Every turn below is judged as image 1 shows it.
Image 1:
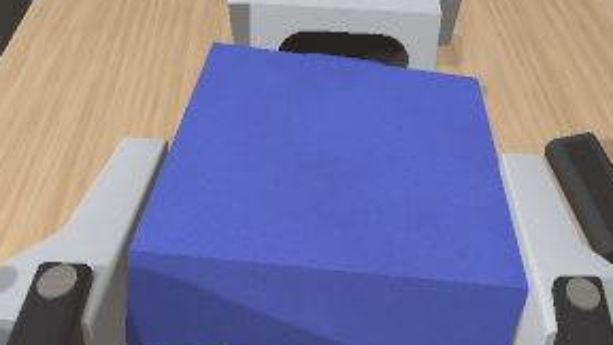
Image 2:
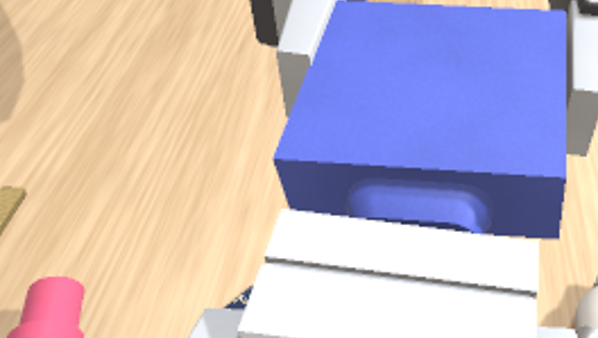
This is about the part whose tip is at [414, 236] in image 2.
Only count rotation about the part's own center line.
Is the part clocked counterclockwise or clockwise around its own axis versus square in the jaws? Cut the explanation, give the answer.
Clockwise

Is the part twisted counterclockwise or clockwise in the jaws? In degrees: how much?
6° clockwise

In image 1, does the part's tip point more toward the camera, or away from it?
Away
